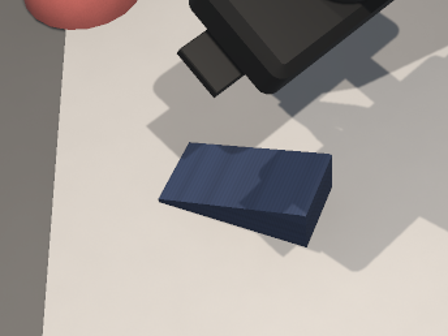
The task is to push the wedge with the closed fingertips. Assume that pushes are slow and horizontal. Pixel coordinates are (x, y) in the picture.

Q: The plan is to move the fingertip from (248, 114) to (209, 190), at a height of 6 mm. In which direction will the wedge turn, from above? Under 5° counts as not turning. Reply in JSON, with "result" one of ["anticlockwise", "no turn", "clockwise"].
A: {"result": "anticlockwise"}
